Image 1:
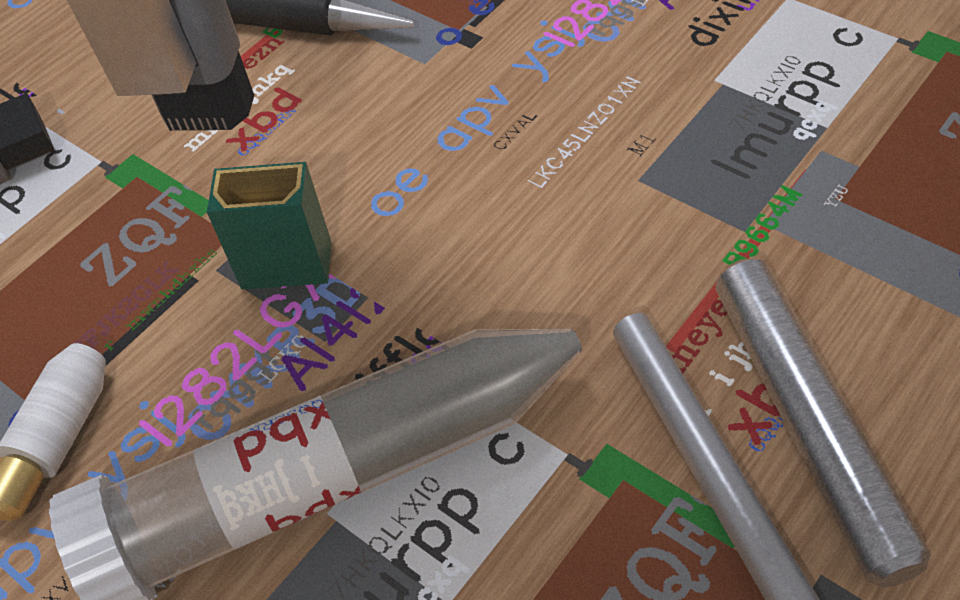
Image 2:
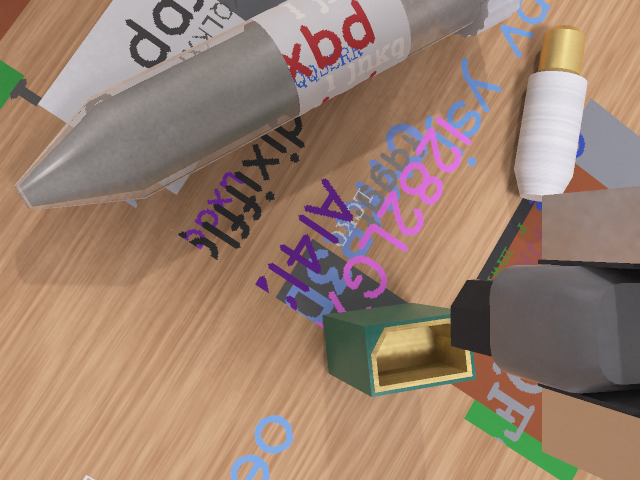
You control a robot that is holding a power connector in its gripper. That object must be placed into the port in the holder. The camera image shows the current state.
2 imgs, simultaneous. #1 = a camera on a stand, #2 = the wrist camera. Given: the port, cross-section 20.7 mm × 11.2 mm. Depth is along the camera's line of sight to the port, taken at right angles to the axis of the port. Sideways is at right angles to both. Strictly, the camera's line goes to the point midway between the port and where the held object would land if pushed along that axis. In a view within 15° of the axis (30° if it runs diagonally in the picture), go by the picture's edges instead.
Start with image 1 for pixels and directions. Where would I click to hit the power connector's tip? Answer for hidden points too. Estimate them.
[206, 113]

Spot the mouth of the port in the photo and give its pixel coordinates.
[256, 186]

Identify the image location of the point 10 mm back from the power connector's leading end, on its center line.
[192, 80]

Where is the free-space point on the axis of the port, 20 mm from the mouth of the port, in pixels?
[235, 131]

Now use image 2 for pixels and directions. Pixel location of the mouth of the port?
[421, 353]

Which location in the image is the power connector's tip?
[504, 311]

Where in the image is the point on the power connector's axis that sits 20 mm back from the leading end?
[576, 321]

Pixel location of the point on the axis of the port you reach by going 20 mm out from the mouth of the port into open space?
[463, 366]

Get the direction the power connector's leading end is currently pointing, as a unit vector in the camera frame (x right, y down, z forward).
[-0.27, 0.02, 0.96]

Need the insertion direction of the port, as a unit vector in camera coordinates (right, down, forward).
[-0.26, 0.02, 0.96]

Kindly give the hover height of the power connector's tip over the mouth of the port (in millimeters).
37.1

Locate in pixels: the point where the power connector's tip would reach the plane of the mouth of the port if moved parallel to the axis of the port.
[418, 299]

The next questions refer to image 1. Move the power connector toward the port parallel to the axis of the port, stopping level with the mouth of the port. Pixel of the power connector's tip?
[249, 221]

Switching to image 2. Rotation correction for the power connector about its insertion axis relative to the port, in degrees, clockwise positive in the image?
-6

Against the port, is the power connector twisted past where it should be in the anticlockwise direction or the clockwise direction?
clockwise

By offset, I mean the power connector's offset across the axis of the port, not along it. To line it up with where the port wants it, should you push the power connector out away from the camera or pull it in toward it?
Push out

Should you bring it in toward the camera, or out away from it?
Out away from it

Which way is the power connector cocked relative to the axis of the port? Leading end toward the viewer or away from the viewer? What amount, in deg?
0°
